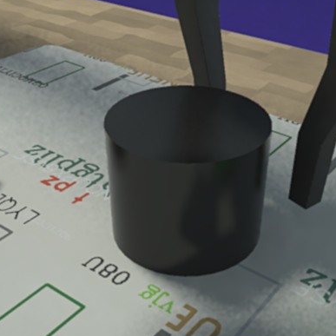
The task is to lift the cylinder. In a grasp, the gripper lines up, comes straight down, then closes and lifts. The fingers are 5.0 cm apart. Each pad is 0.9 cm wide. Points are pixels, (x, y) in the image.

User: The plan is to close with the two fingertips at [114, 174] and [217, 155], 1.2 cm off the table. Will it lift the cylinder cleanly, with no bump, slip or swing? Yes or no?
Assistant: No
